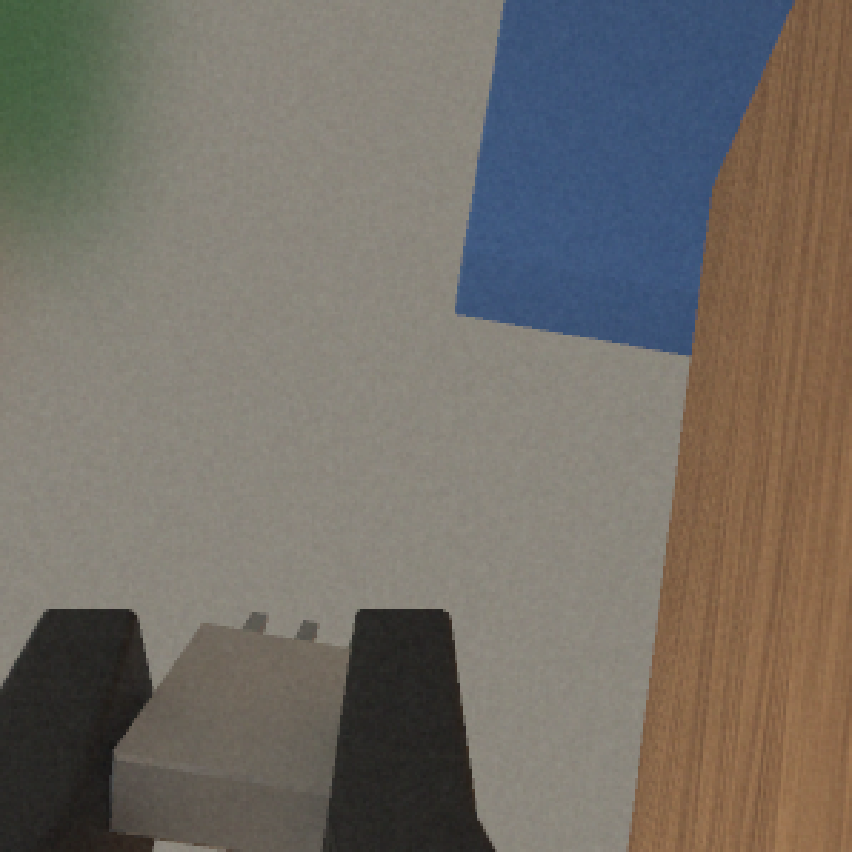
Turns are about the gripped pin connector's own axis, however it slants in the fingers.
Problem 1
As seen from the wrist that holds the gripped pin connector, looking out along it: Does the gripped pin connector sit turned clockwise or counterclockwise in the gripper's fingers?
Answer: Clockwise
